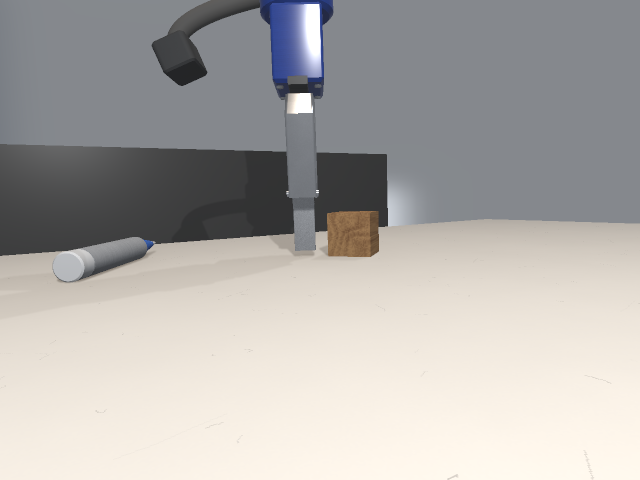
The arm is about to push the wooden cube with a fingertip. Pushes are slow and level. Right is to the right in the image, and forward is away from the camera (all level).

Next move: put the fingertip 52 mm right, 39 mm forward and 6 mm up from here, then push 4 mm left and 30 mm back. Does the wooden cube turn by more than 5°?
Yes.
